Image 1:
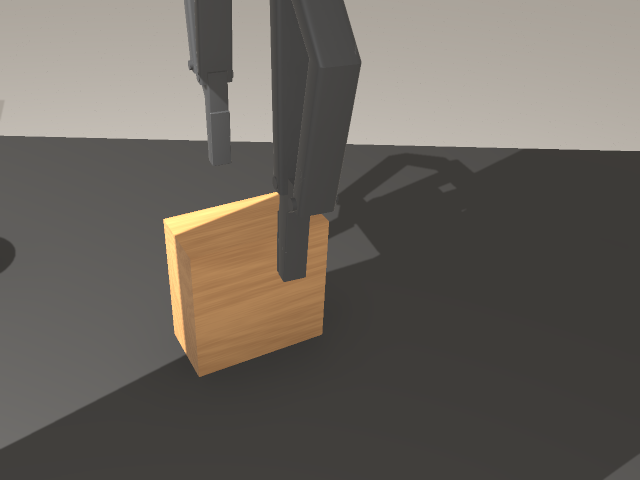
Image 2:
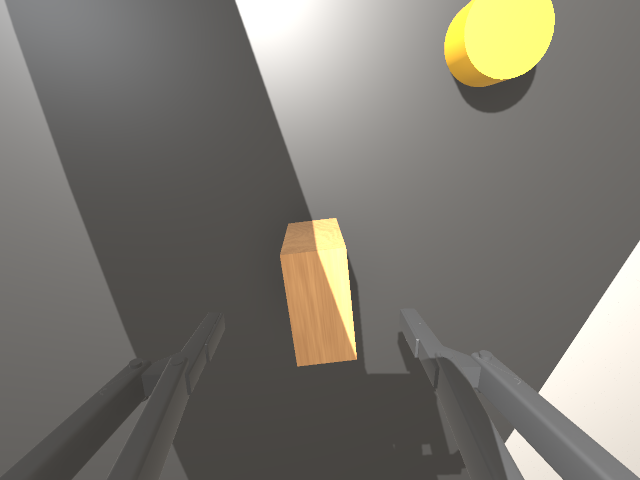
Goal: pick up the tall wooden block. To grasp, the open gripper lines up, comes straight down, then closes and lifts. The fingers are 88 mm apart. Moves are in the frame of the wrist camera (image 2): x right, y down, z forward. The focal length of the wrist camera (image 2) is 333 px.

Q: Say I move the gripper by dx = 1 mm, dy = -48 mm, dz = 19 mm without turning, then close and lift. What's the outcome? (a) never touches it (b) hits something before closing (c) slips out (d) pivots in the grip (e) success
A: a
